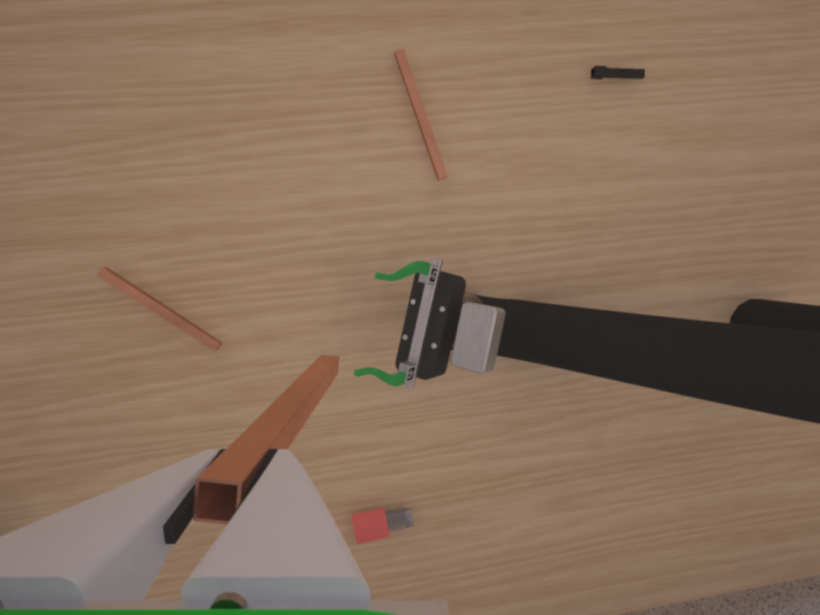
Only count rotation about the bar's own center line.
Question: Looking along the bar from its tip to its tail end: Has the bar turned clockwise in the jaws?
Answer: No
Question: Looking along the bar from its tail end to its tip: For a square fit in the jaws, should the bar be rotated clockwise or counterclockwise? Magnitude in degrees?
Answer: Counterclockwise, 6°
